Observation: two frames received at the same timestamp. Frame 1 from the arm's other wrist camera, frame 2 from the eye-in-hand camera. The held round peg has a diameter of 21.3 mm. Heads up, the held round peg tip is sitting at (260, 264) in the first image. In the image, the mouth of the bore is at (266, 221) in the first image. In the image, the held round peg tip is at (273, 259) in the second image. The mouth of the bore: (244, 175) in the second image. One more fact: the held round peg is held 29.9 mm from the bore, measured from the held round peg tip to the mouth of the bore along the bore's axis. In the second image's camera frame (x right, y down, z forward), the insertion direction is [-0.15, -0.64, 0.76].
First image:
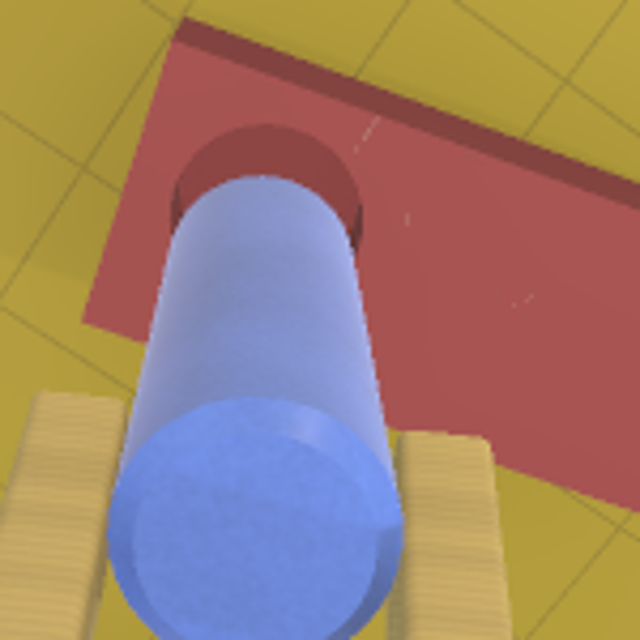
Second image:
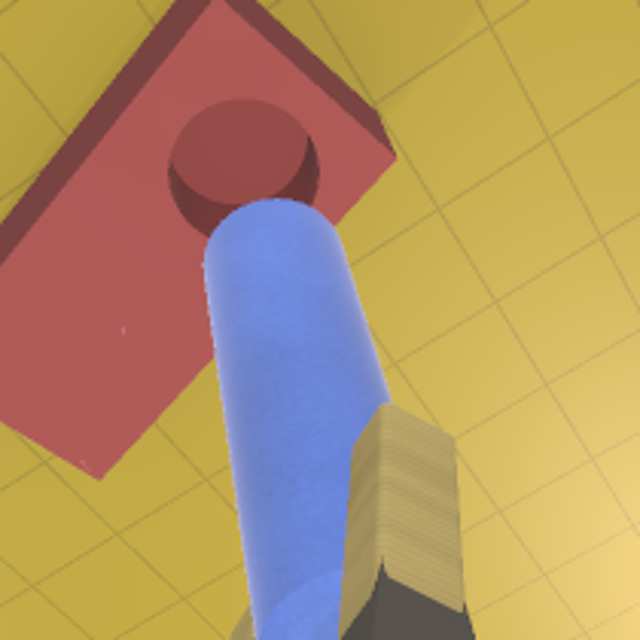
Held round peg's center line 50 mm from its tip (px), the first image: (258, 397)
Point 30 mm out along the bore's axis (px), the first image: (258, 284)
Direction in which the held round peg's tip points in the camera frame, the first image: [-0.02, -0.37, 0.93]
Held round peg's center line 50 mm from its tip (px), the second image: (317, 454)
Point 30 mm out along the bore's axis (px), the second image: (259, 253)
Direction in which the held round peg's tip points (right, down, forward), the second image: [-0.16, -0.66, 0.73]
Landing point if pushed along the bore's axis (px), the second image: (256, 181)
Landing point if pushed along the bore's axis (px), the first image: (268, 204)

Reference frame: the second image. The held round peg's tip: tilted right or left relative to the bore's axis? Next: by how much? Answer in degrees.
Left, 1°

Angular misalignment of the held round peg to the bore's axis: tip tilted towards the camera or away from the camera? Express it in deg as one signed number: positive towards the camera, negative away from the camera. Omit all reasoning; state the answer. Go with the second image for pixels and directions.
2

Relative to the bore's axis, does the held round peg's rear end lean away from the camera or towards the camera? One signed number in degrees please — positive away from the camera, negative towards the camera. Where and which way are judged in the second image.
2

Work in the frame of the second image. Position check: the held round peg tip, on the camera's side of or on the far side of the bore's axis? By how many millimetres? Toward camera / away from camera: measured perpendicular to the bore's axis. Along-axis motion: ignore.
Far side, 1.4 mm

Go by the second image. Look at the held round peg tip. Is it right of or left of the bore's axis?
Right

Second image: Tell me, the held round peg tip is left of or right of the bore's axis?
Right
